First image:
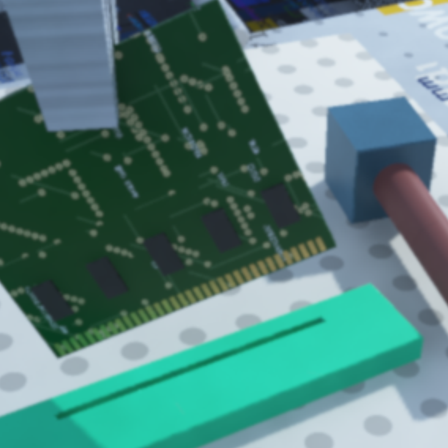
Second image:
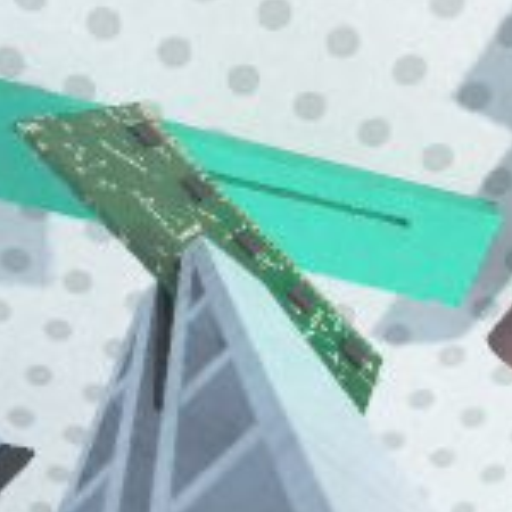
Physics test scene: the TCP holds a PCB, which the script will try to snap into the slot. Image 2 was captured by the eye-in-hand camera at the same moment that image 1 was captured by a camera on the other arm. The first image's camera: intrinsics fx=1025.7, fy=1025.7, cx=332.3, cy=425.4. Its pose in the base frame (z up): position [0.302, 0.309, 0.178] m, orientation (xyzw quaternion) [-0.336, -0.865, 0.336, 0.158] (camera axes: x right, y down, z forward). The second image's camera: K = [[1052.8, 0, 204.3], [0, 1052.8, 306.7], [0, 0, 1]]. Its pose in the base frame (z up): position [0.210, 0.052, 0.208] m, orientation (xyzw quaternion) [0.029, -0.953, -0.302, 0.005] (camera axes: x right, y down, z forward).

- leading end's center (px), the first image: [193, 303]
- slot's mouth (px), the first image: [197, 365]
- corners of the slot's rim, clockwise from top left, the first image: [59, 412], [317, 318], [321, 322], [62, 417]
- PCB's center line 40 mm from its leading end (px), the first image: [101, 154]
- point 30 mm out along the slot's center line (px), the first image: [191, 265]
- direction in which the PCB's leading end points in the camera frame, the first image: [0.38, 0.68, 0.62]
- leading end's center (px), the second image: [258, 232]
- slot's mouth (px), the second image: [255, 186]
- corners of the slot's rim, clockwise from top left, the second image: [98, 144], [407, 219], [404, 227], [96, 152]
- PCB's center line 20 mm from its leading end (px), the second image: [235, 250]
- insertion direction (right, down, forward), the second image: [0.01, -0.58, 0.82]
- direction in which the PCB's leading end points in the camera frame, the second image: [0.25, -0.23, 0.94]
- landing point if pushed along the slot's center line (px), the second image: [255, 186]
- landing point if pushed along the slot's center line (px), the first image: [197, 364]

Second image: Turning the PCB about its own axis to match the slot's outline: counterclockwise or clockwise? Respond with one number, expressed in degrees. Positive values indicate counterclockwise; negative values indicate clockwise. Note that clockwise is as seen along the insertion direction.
26

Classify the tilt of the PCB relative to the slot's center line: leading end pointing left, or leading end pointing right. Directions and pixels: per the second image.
right

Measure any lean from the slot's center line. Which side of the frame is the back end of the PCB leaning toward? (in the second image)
Left

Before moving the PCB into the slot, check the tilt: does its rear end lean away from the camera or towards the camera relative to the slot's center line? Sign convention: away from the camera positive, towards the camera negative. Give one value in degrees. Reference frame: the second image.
-23
